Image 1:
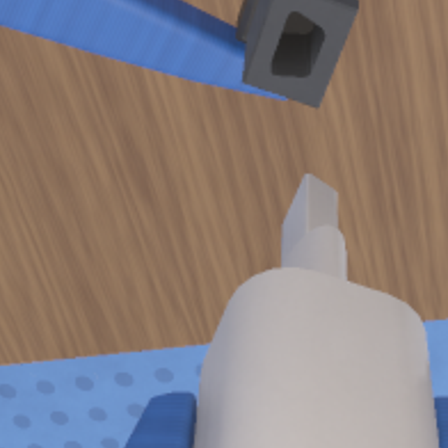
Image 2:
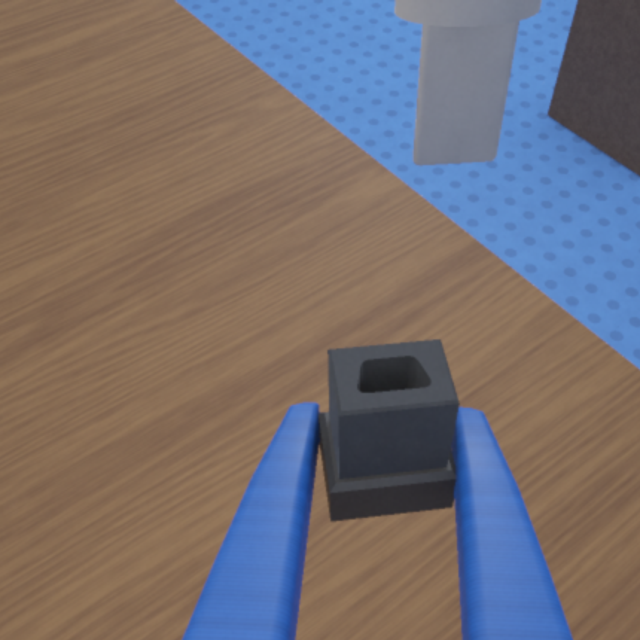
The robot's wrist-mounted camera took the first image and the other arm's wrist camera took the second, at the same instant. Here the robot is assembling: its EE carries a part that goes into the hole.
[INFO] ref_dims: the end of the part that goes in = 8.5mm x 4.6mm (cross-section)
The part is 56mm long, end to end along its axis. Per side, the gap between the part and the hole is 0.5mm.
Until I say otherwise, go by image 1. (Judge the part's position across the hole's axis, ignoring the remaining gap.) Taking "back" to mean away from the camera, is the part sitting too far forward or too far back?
too far back
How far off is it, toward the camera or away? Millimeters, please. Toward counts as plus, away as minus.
-6 mm
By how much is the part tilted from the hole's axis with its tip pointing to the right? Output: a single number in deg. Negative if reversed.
-1
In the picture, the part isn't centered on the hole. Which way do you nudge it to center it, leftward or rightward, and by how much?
Leftward, 2 mm
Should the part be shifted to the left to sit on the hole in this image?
Yes
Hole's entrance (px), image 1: x=298, y=48
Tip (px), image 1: x=310, y=205
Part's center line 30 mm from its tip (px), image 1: x=311, y=367
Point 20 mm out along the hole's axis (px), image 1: x=295, y=123
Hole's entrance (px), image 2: x=392, y=373
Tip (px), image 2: x=450, y=151
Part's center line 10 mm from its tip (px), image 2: x=462, y=49
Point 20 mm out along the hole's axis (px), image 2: x=402, y=247
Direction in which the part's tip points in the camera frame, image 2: [-0.01, 0.61, 0.80]
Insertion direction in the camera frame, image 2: [-0.02, 0.59, 0.80]
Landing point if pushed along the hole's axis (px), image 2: x=425, y=347
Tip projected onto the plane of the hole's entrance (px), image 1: x=313, y=91
